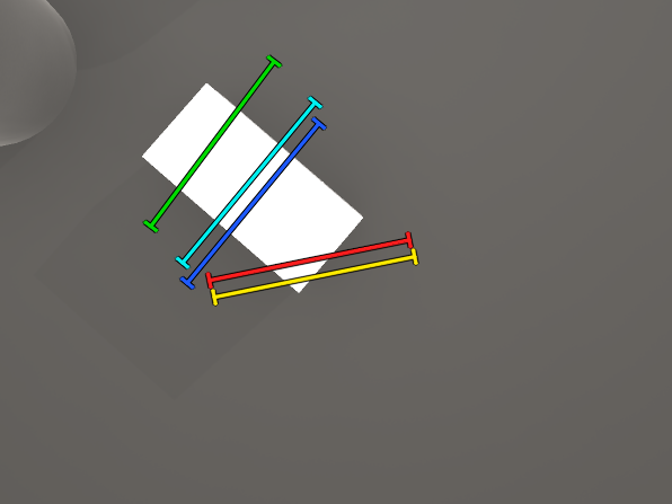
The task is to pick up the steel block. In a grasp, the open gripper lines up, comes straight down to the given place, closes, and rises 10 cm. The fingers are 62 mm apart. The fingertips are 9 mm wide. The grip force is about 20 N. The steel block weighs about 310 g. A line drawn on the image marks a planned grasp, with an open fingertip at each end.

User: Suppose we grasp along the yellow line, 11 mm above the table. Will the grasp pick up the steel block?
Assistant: No.
